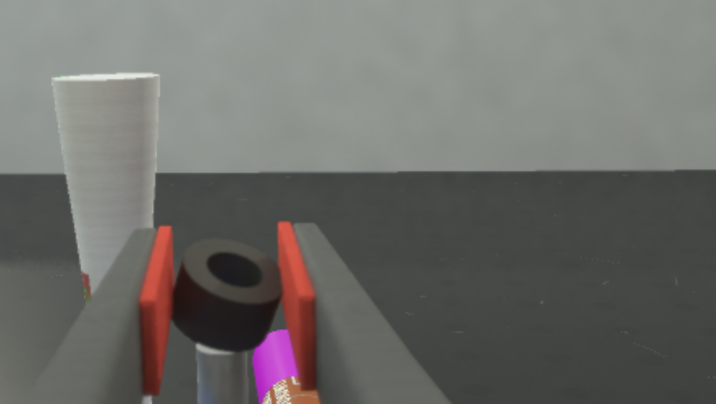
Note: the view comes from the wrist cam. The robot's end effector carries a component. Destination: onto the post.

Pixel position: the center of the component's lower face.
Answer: (218, 318)

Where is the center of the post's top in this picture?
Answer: (221, 345)

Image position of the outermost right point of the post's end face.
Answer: (246, 344)

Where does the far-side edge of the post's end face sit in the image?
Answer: (221, 336)

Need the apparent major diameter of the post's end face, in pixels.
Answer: 50

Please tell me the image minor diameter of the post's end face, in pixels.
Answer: 17

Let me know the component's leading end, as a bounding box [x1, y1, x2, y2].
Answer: [168, 287, 267, 353]

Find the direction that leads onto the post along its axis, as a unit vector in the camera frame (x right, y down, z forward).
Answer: [0.03, 0.99, 0.16]

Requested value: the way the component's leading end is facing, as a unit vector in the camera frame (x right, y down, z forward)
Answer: [-0.27, 0.85, 0.45]

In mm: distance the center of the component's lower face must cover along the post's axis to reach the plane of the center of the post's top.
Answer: 5.7 mm

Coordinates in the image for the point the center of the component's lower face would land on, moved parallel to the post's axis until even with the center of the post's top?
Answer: (219, 354)

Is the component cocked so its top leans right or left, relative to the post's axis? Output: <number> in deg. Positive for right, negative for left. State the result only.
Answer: 17

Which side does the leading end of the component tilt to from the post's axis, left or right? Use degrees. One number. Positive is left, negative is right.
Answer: 17

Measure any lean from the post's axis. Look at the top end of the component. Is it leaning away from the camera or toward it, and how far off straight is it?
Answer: Toward the camera, 19 degrees

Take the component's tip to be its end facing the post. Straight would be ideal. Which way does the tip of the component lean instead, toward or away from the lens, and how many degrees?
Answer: Away from the lens, 19°

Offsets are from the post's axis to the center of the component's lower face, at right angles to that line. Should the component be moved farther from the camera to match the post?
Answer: Yes

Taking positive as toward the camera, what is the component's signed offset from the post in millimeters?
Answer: +4.3 mm
